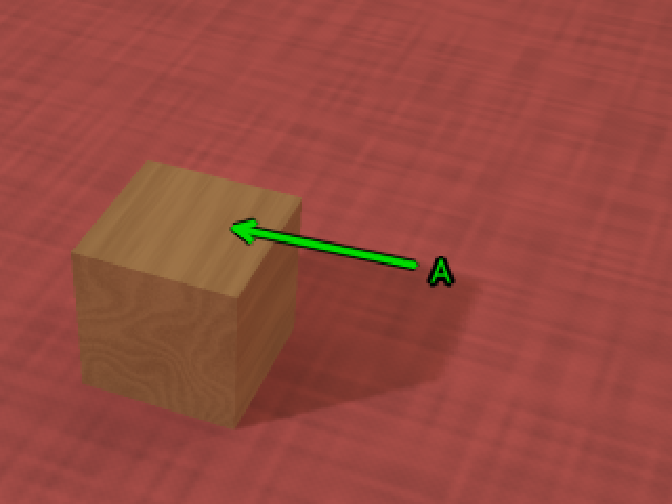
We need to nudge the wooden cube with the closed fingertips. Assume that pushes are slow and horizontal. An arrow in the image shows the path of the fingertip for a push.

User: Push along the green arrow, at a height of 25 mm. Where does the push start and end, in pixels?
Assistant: From (413, 265) to (235, 228)

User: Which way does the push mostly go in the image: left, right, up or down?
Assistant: left

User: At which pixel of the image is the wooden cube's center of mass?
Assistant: (190, 292)

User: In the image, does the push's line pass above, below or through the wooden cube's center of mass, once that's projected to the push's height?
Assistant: Above it

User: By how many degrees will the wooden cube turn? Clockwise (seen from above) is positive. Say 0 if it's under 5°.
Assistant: -23
